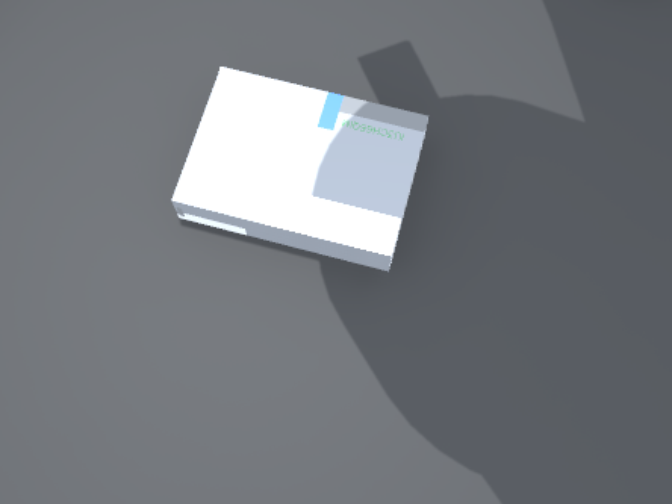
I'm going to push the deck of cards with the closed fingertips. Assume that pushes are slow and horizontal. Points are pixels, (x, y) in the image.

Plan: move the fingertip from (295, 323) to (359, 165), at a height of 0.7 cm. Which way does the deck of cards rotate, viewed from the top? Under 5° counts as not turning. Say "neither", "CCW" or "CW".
CCW
